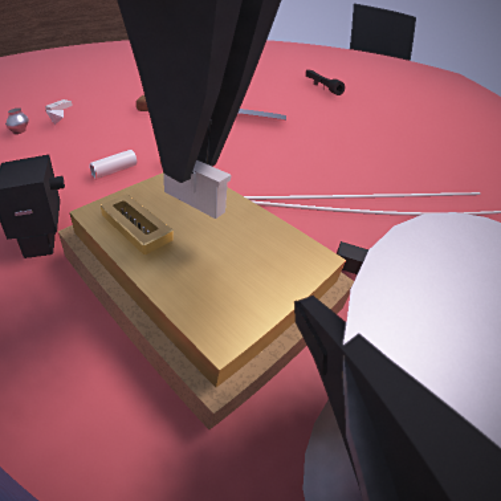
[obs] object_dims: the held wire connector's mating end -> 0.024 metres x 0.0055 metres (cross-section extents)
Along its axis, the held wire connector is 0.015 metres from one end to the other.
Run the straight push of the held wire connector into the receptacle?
No. Roll the held wire connector 7 degrees clockwise, as seen from its tail end. Move the held wire connector 21.7 mm to the left and 7.7 mm away from the viewer. Then push it straight in.
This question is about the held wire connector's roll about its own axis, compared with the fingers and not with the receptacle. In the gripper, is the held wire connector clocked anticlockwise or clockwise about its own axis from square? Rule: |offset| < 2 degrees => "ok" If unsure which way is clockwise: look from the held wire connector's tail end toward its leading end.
ok
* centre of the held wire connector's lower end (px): (193, 201)
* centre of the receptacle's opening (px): (134, 216)
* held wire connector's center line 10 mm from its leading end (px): (193, 176)
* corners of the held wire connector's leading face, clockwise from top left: (163, 192), (174, 186), (225, 212), (215, 219)
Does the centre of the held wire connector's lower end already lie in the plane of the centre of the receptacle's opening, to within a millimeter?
no
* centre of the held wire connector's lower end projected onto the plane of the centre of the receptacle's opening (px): (193, 226)
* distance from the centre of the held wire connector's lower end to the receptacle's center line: 23.0 mm
